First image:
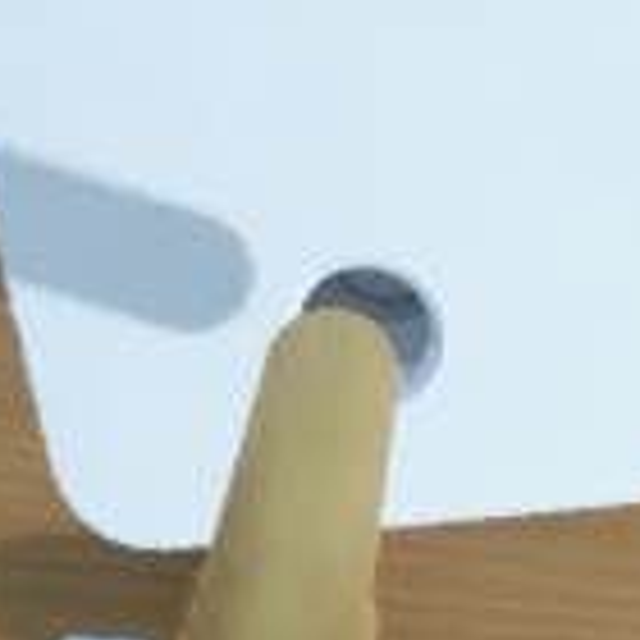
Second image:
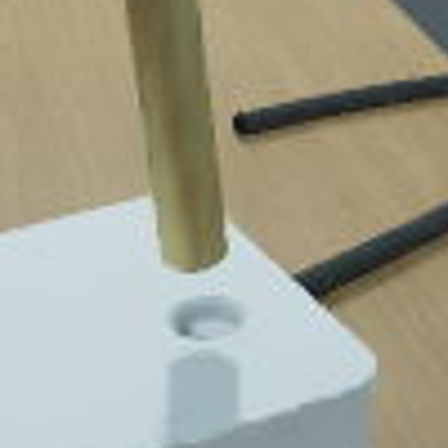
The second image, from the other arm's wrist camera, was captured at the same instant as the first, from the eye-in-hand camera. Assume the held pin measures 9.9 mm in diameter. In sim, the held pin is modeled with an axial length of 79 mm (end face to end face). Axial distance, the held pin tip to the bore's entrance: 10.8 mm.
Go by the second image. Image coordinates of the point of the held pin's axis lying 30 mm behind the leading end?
[170, 67]
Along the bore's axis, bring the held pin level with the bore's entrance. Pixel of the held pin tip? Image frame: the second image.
[199, 323]
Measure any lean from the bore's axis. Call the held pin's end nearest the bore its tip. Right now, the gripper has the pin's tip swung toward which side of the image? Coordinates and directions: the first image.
Left
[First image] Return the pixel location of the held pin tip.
[333, 369]
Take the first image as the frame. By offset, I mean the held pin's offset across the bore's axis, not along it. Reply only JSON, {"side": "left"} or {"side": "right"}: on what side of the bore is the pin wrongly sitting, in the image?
{"side": "left"}
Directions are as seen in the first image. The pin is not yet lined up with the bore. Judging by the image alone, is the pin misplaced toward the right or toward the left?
Toward the left
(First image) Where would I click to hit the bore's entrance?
[363, 336]
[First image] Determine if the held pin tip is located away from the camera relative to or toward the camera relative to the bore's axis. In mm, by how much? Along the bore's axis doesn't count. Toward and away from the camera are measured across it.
toward, 1 mm
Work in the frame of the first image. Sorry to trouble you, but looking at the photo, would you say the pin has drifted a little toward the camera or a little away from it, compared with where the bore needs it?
toward
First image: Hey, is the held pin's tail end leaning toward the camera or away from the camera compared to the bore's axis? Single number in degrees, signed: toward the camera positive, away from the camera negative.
3.6
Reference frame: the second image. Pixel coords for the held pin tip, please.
[195, 260]
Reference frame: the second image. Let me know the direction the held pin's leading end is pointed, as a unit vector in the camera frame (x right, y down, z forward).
[0.09, 0.89, 0.44]
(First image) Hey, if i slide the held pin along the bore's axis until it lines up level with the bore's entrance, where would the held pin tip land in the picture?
[348, 316]
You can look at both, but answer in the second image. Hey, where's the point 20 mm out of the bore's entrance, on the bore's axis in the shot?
[200, 198]
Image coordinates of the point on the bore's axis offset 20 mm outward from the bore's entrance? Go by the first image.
[334, 440]
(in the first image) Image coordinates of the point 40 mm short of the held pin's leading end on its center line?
[284, 597]
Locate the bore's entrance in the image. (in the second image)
[207, 317]
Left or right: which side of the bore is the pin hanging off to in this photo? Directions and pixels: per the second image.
left
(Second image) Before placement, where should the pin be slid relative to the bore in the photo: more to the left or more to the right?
It should be slid more to the right.
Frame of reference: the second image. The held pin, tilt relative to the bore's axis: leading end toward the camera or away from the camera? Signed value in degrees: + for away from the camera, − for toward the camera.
-1.6
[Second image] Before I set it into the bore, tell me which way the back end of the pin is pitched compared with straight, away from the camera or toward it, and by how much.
Away from the camera by 1.6°
